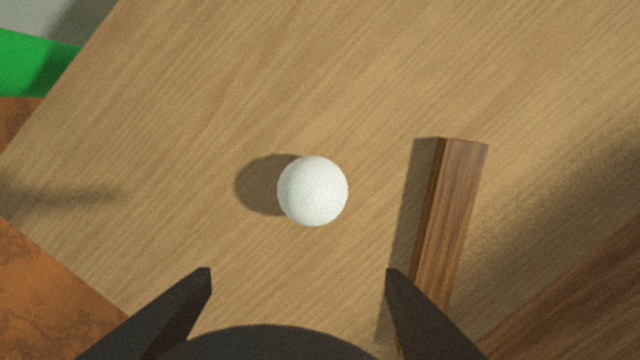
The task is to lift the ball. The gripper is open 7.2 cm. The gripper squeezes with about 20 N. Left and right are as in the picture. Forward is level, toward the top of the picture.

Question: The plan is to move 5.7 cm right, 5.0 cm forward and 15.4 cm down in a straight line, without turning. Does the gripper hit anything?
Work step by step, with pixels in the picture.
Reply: Path of the gripper's tip: [298, 280] to [379, 130]
Height above the table: 21.4 cm to 5.9 cm
Nothing is in the way.
Answer: No
